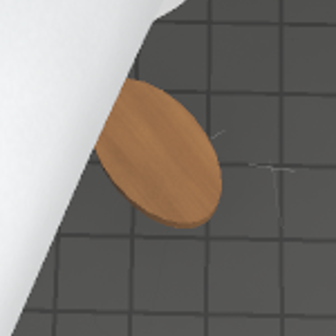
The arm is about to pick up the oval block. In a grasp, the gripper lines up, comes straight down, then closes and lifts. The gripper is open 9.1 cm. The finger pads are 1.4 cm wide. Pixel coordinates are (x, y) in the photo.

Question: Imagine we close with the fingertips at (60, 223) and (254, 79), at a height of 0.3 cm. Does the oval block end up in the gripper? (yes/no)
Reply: yes
